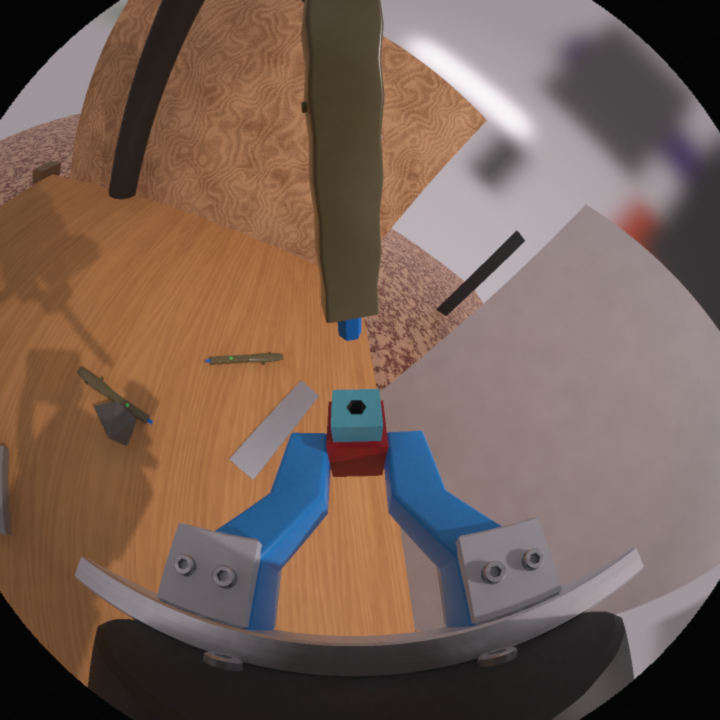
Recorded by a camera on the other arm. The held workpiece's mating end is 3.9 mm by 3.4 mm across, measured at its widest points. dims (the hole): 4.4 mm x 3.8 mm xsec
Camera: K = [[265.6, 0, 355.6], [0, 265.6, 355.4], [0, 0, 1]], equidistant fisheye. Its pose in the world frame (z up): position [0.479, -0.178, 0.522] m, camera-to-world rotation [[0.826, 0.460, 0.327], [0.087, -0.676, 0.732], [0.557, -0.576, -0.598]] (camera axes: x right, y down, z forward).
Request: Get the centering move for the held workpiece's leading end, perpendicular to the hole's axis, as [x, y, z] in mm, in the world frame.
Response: [0.8, -0.6, 0.5]

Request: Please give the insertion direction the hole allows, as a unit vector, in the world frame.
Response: [0.57, 0.00, -0.82]

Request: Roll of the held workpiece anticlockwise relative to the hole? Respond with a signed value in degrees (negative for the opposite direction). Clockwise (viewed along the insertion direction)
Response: 13

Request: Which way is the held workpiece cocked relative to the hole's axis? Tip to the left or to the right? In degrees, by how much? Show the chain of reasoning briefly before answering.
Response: Tip at (350, 333)
30 mm back along its center line: (343, 133)
If it were straight, that would be at (345, 133)
The difference has a component of 2.2 px to the left
At about 8.85 px/mm, that's 2.2 / 8.85 = 0.2 mm
Its back end leans asin(0.2 / 30) = 0° that way
Final answer: 0°

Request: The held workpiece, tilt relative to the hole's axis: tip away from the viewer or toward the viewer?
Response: away

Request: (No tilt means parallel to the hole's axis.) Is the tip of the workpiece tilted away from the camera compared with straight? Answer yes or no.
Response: yes

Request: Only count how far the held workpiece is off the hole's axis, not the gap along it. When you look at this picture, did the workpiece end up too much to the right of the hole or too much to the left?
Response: left

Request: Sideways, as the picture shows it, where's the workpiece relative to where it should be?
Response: Too far left

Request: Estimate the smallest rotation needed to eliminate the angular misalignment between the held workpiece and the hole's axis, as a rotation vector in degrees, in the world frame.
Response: [-2, 0, -2]

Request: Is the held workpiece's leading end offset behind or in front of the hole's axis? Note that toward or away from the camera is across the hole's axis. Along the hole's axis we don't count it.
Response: behind

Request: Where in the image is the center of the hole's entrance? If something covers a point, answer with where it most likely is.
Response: (356, 407)

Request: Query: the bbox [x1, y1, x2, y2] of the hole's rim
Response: [346, 400, 366, 414]

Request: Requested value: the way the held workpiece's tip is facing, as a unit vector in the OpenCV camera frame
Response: [0.01, 0.70, 0.71]

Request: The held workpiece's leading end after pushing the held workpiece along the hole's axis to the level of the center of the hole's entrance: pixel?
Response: (352, 404)

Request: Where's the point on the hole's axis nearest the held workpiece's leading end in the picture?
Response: (355, 336)
